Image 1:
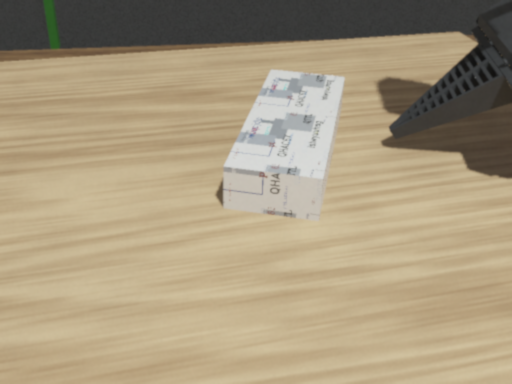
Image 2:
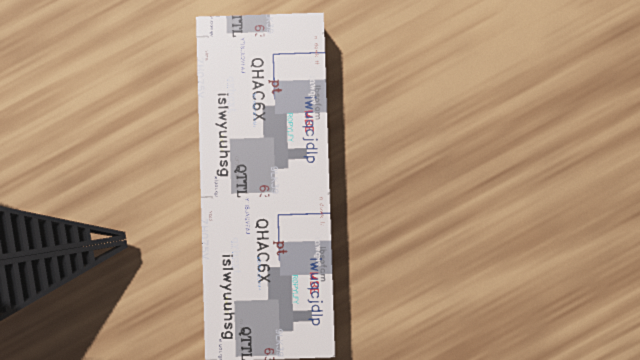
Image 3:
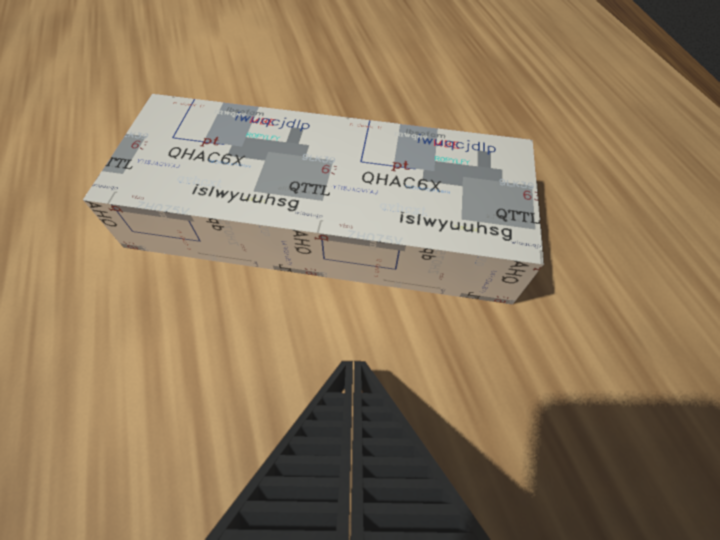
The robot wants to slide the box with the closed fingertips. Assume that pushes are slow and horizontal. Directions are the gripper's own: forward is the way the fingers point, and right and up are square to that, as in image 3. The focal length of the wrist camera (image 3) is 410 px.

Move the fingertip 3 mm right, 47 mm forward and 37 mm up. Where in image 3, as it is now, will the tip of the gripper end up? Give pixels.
(365, 214)

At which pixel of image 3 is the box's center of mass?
(324, 194)

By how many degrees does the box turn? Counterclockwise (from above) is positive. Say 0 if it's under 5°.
14

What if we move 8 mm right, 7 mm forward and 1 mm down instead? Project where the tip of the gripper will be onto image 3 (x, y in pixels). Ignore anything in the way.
(377, 360)

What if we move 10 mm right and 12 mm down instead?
(384, 404)

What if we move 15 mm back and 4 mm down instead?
(352, 417)

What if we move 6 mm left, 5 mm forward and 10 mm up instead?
(334, 332)
